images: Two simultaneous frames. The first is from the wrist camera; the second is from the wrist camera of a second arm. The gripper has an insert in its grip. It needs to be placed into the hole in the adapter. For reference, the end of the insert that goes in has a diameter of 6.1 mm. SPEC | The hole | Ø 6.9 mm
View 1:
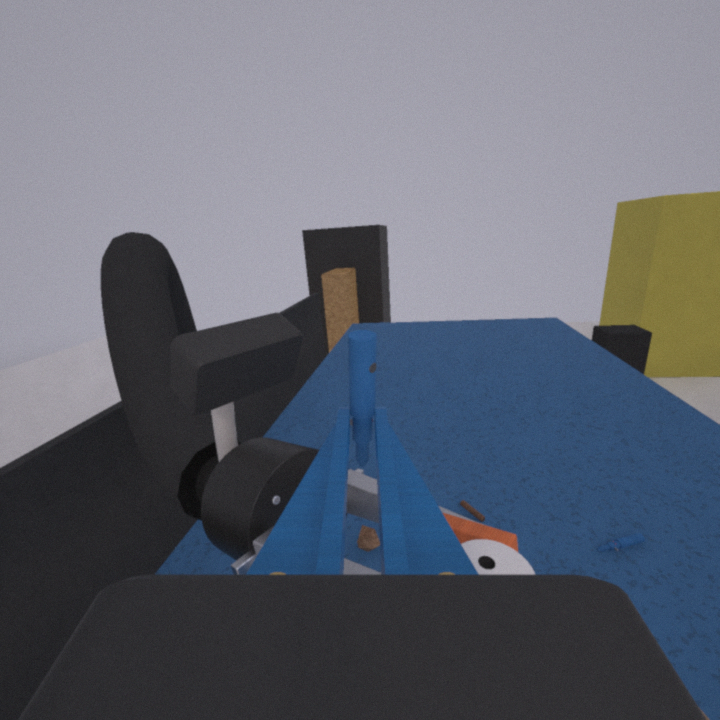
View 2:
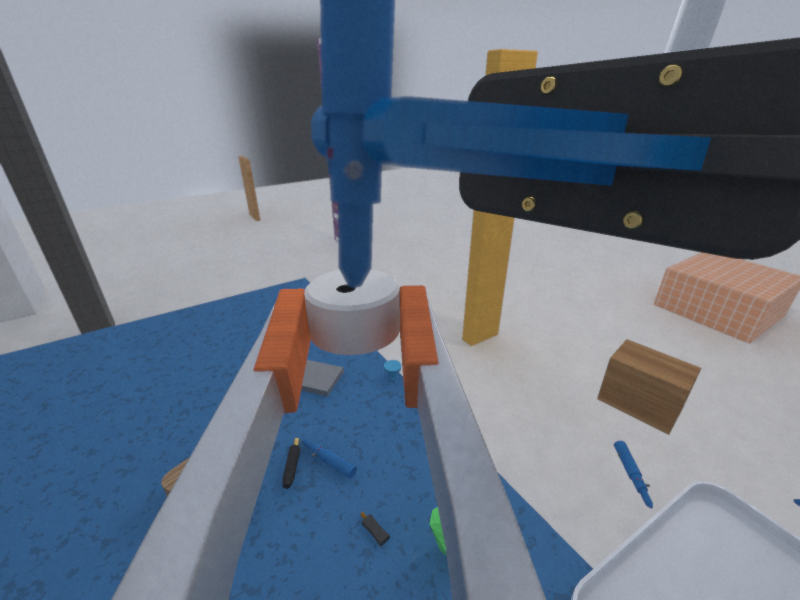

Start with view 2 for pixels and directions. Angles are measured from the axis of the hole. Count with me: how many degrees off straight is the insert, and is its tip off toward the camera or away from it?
5.0 degrees, toward the camera.
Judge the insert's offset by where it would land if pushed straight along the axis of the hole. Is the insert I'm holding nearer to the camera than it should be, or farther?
It's nearer than it should be.
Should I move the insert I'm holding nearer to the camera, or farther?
I should move it farther.
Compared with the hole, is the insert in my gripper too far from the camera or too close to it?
It's too close to the camera.
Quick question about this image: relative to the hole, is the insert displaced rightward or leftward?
It's displaced rightward.
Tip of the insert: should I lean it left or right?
Right.
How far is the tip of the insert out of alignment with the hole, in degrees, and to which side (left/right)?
4.2 degrees, left
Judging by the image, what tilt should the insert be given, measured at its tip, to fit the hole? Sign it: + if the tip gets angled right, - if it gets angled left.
4.2°
